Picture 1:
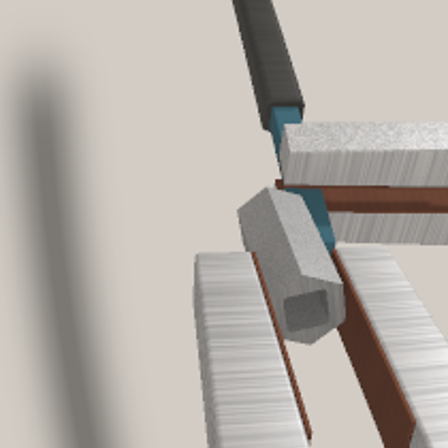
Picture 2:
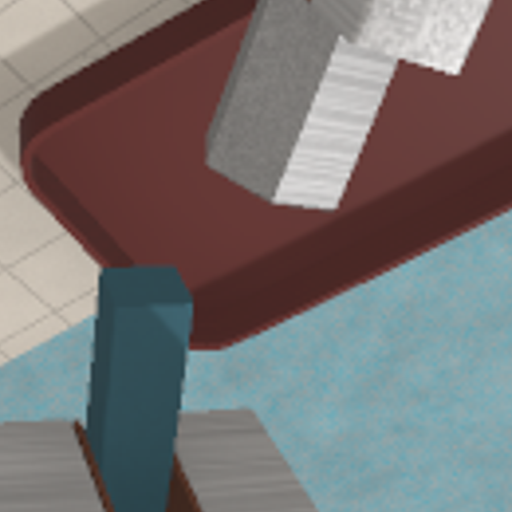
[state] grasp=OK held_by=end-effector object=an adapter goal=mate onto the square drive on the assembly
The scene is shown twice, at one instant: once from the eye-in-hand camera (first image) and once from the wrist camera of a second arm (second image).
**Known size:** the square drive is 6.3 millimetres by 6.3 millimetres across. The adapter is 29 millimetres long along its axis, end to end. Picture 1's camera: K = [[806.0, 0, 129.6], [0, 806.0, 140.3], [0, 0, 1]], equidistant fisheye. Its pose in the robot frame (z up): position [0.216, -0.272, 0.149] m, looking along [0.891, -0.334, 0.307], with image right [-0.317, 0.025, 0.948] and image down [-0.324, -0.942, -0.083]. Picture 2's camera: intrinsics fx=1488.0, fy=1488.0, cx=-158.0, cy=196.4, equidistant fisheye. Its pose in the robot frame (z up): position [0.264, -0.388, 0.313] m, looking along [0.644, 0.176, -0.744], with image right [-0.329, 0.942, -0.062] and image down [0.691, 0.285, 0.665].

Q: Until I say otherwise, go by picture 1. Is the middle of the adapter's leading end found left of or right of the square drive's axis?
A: left
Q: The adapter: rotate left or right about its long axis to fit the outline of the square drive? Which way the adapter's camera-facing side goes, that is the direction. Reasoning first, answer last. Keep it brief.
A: Across its leading end, its midline runs from (239, 225) to (303, 211)
Matched to the square drive, that would run from (239, 219) to (303, 217)
So it's rolled about 12° left
=> right
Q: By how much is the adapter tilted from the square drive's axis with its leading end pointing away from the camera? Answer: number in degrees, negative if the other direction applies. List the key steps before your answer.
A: If it were straight, the adapter would be seen about 46° from end-on
It's seen about 32° from end-on
Its rear end leans 46 - 32 = 14° closer to the camera, so its leading end points farther from the camera
=> 14
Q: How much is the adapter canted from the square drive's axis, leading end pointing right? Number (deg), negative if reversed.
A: -6
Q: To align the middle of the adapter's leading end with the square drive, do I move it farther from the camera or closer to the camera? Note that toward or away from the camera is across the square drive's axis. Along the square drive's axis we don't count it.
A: farther
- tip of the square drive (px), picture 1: (318, 253)
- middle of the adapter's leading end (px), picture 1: (271, 218)
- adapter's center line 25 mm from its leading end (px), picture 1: (301, 297)
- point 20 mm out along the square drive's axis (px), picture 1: (337, 333)
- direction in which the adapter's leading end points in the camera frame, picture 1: [-0.04, -0.41, 0.91]
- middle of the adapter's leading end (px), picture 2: (268, 175)
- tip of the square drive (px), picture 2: (146, 285)
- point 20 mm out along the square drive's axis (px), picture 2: (168, 45)
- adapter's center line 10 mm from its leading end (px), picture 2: (310, 71)
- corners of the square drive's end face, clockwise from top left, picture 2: (98, 268), (174, 265), (195, 303), (116, 307)
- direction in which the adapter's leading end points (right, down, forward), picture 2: [-0.26, 0.87, 0.42]
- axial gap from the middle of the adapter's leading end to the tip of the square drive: 3.7 mm
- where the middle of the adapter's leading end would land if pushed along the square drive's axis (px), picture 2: (263, 213)
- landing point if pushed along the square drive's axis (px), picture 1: (268, 204)
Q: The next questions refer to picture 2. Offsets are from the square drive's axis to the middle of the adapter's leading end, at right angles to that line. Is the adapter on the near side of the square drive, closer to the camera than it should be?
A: No
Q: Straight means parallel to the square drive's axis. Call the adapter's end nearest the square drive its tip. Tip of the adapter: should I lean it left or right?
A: Right.
